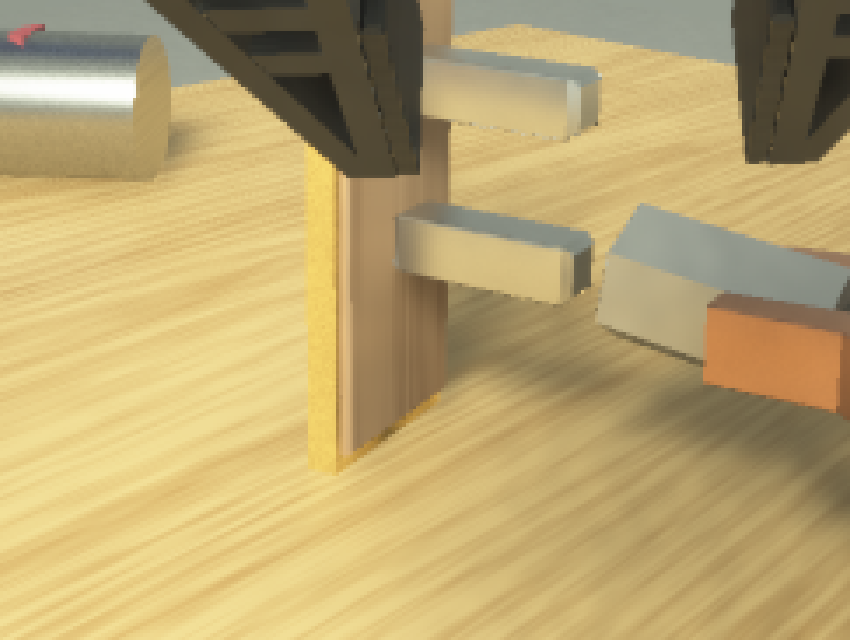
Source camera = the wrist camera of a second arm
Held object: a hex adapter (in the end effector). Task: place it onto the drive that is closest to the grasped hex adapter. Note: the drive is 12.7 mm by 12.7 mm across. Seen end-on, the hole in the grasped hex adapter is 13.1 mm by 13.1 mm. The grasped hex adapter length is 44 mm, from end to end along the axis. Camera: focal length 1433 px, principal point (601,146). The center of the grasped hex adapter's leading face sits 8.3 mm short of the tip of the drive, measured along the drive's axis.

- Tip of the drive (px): (582,270)
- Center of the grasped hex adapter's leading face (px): (626,270)
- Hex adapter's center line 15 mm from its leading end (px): (695,292)
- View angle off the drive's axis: 67 degrees
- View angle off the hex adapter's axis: 71 degrees
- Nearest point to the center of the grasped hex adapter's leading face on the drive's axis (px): (620,278)
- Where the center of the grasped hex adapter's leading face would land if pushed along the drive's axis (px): (589,262)
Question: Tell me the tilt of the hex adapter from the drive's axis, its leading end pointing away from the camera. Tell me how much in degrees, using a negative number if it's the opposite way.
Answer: -3
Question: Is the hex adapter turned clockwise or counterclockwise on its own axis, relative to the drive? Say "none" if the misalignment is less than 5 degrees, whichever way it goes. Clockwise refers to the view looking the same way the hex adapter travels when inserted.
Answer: none
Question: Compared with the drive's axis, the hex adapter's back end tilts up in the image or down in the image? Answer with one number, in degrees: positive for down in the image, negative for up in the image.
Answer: 7
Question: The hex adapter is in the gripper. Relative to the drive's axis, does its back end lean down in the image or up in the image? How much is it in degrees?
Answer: Down, 7 degrees
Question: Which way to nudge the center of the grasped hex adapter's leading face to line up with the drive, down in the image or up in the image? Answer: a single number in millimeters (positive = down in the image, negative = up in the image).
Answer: 1.9
